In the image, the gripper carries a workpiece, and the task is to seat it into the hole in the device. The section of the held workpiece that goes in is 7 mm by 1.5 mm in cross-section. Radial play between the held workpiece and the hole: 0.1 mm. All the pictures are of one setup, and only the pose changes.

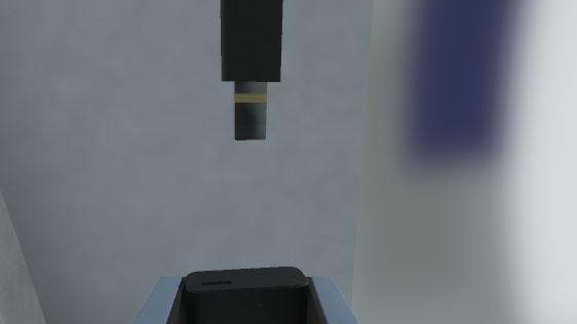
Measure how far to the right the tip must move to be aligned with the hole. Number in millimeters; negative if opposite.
-8
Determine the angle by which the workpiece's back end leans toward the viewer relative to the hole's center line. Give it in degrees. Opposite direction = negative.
0

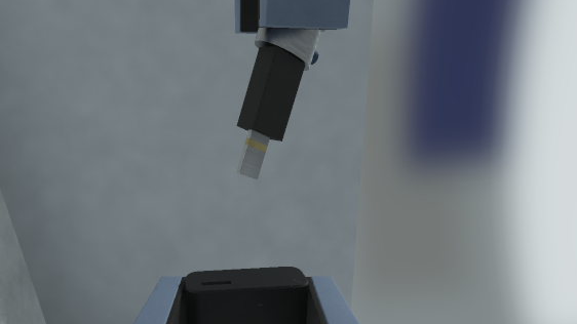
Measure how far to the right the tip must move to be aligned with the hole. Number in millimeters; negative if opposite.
-8
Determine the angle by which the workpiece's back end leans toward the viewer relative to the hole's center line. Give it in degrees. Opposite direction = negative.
-13

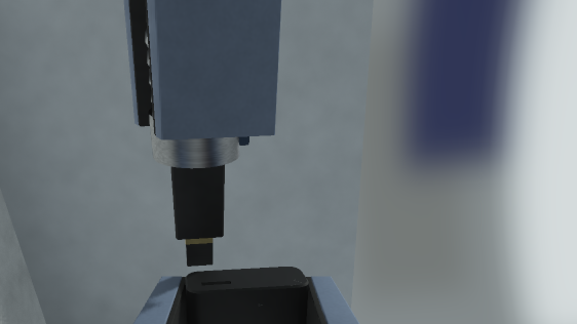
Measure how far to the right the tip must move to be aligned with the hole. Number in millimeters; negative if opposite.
4
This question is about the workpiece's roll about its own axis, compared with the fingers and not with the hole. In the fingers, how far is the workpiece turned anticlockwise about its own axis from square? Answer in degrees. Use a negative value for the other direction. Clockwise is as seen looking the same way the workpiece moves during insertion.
-13
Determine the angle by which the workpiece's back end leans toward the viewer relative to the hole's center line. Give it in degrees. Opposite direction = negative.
21

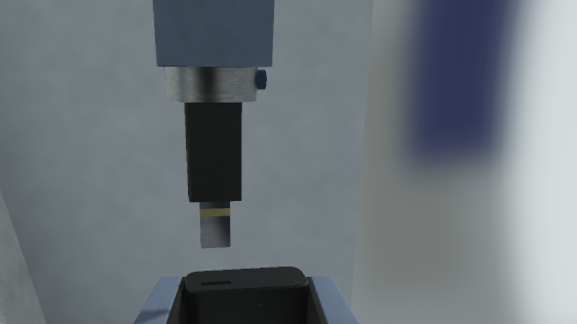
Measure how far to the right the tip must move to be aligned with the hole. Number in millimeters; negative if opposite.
0
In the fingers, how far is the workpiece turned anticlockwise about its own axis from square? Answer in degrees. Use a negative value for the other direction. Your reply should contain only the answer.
0
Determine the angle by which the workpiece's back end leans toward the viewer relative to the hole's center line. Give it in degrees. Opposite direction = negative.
0
